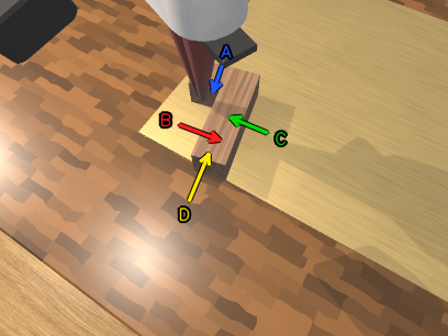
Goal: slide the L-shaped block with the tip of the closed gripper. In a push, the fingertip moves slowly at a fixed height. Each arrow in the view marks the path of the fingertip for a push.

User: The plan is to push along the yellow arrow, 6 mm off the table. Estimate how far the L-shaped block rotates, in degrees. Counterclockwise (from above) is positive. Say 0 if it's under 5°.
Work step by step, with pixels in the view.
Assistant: The push goes from [189, 200] to [208, 154].
In the view, it goes mostly up.
The center of mass is at [223, 112]. Projected to the push's height, it's at [223, 118].
The push's line passes through the center of mass.
Pushing up, through the center of mass, slides it with almost no turn.
Answer: 0
